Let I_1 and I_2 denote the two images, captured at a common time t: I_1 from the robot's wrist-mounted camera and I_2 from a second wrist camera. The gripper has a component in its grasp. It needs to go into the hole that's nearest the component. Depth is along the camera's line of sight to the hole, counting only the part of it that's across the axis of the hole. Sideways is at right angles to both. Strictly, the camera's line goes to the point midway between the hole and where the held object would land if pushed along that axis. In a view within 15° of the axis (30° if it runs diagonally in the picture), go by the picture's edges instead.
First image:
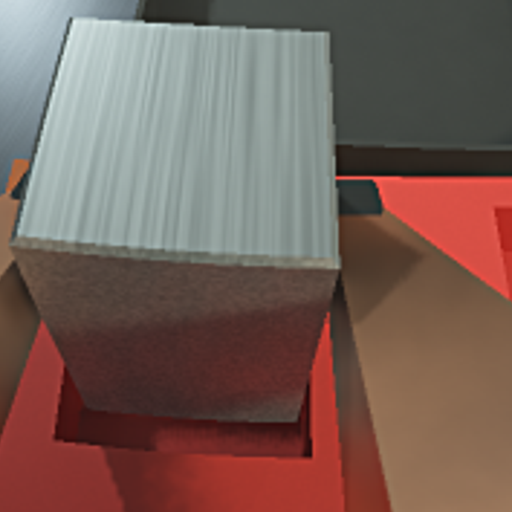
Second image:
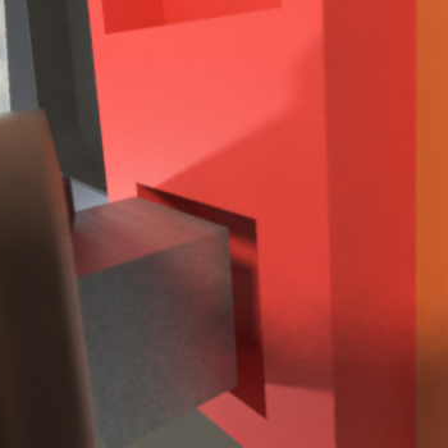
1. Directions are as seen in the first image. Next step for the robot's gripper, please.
It's lined up and straight, so guide it straight in.
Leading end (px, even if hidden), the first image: (197, 328)
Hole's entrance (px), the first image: (188, 339)
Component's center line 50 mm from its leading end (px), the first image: (185, 135)
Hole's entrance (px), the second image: (193, 287)
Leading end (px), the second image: (184, 280)
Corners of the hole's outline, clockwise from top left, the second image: (135, 182), (256, 219), (266, 420), (149, 334)
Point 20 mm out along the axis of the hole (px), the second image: (107, 320)
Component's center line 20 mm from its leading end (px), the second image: (97, 313)
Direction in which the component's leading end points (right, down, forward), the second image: [0.85, -0.16, 0.51]
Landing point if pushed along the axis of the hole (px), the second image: (188, 278)
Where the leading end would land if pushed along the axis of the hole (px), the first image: (197, 331)
